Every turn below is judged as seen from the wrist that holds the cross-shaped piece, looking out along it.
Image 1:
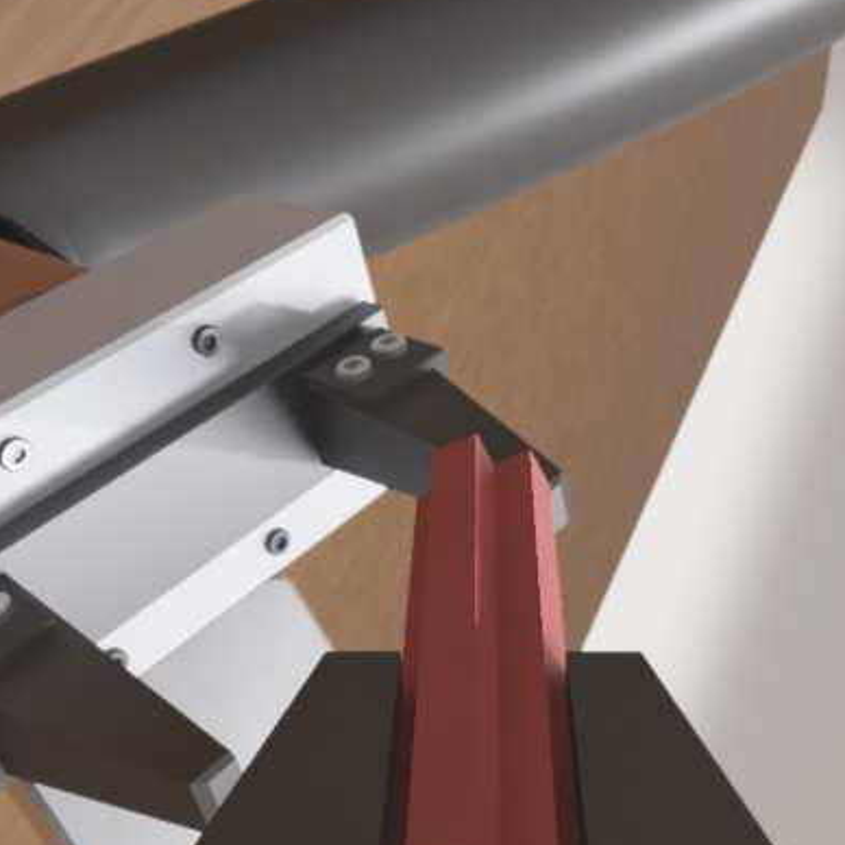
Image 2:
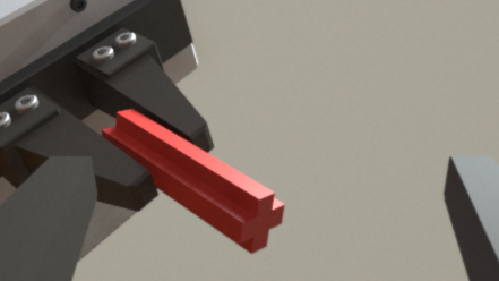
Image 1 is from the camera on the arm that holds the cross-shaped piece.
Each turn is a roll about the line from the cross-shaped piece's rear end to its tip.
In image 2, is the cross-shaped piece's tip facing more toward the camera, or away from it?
Toward

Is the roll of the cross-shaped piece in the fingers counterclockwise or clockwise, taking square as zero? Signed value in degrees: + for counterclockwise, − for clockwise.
26

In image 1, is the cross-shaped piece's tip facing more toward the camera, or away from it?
Away

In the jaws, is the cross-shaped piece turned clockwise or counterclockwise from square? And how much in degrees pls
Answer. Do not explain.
Counterclockwise, 26 degrees
